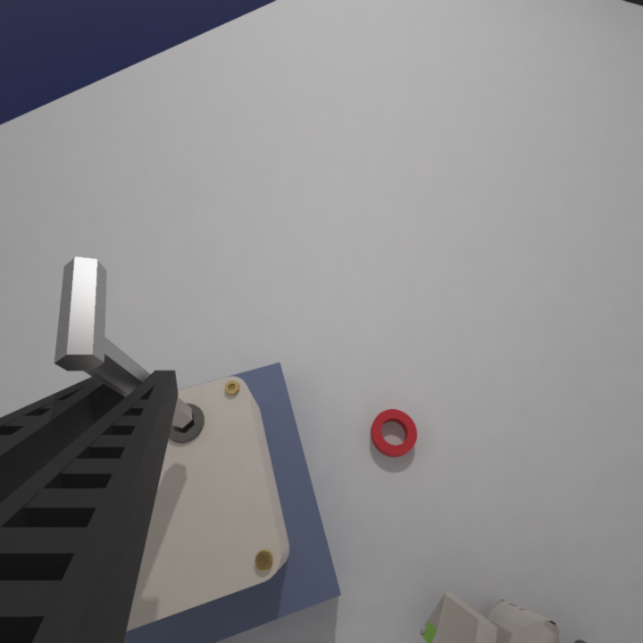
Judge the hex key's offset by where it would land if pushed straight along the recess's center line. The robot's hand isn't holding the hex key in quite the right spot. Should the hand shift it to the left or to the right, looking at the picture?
It should shift it to the left.
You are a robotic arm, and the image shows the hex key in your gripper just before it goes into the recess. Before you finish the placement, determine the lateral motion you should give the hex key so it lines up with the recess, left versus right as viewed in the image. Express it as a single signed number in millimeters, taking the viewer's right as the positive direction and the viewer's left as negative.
-4.0 mm
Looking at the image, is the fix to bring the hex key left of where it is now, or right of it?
The fix is to bring it left.
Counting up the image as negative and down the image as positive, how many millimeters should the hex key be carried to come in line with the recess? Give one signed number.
-1.3 mm
